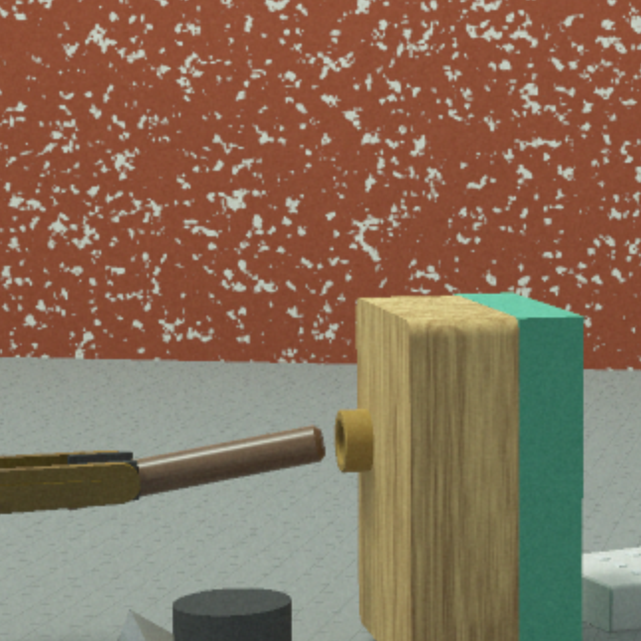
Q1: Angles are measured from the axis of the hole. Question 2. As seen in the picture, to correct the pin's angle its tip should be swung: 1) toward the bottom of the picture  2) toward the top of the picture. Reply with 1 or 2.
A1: 1
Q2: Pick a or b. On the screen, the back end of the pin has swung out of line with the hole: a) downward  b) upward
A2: a
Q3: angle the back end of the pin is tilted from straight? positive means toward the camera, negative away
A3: -15°
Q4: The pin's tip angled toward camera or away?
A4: toward
